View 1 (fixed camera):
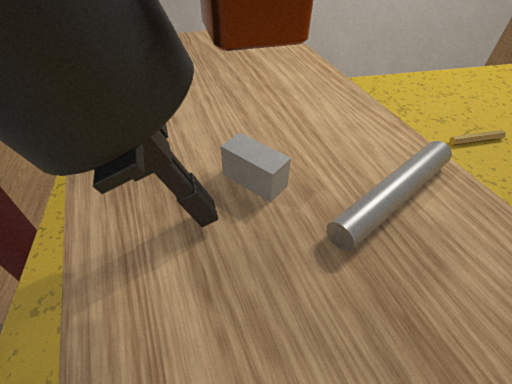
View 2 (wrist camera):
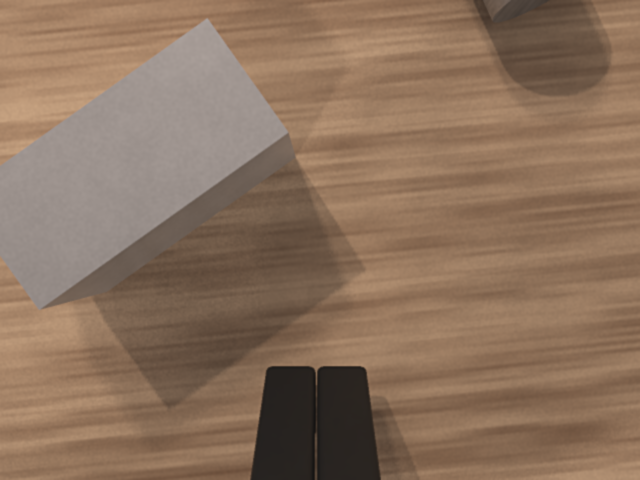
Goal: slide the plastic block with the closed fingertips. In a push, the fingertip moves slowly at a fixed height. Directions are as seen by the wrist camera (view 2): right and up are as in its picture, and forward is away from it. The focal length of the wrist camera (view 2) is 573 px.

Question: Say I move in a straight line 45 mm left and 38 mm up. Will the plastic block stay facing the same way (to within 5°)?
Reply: No

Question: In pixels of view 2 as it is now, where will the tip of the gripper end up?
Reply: [90, 204]
